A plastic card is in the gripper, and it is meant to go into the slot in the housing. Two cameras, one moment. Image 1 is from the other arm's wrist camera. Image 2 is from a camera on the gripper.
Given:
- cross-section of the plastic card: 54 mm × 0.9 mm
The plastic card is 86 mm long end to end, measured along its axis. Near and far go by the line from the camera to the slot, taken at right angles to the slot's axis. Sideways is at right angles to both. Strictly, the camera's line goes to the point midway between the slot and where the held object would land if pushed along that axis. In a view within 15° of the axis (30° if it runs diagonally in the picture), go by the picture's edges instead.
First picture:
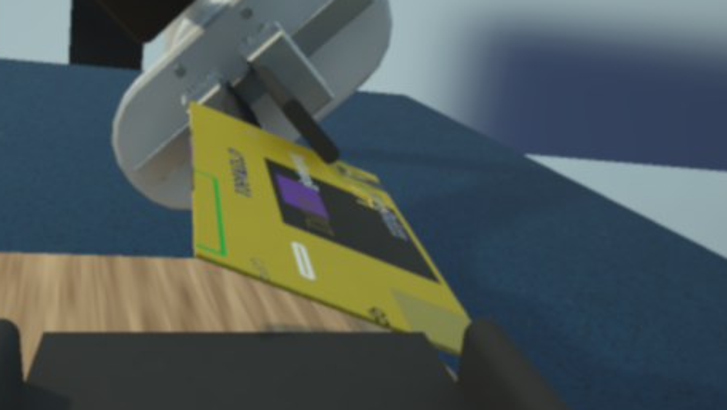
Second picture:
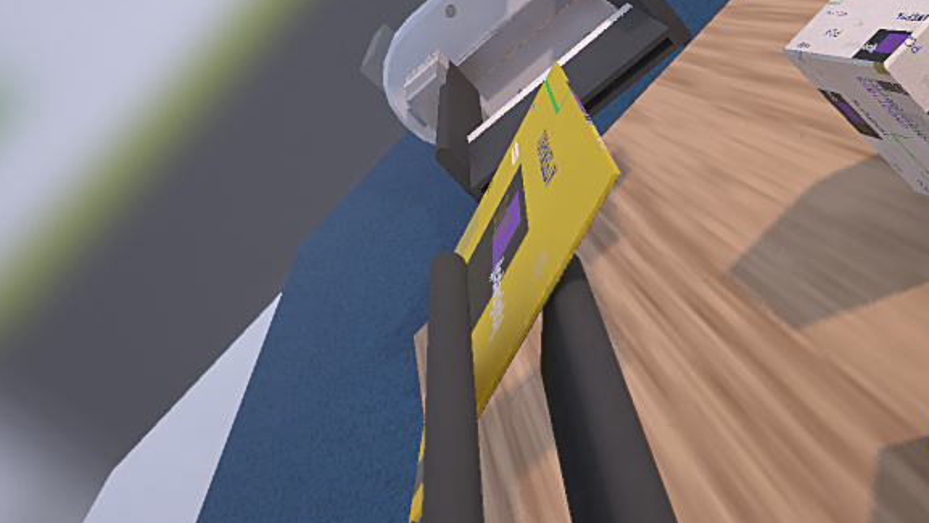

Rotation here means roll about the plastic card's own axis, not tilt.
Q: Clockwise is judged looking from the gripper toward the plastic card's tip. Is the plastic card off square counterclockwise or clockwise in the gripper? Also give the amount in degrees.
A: Clockwise, 26 degrees
